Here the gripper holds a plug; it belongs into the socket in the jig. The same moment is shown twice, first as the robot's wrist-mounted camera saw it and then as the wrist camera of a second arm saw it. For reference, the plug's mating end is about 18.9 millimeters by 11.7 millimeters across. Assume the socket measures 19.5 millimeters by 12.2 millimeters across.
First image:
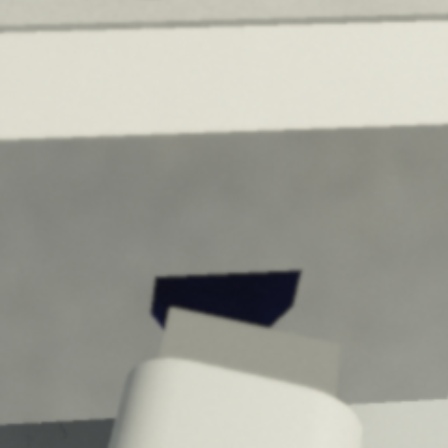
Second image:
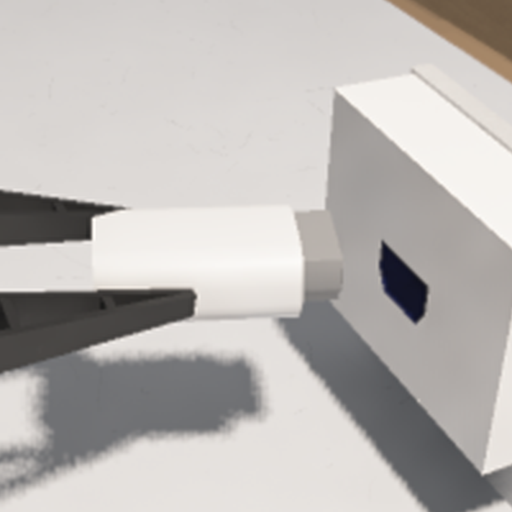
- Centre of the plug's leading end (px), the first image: x=247, y=356
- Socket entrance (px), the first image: x=223, y=304
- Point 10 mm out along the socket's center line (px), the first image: x=240, y=366
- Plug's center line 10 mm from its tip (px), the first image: x=236, y=430
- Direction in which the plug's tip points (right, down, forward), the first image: [0.26, -0.57, 0.77]
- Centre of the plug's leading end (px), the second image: x=335, y=257
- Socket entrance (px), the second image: x=402, y=285
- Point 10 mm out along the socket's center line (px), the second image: x=361, y=296
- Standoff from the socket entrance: 16.1 mm
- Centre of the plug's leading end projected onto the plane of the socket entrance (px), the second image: x=402, y=241
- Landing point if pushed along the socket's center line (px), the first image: x=217, y=251

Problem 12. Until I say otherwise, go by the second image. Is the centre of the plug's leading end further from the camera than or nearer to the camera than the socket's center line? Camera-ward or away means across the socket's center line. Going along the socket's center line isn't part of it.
Nearer

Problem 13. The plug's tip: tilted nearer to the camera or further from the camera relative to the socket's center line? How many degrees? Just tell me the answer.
Nearer, 16 degrees

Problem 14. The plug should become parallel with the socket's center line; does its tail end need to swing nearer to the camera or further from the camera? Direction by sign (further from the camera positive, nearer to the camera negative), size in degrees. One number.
-16

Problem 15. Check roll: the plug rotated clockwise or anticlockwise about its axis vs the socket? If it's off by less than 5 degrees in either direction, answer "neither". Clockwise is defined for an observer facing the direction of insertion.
neither

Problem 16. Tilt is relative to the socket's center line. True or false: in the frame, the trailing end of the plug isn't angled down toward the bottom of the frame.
True
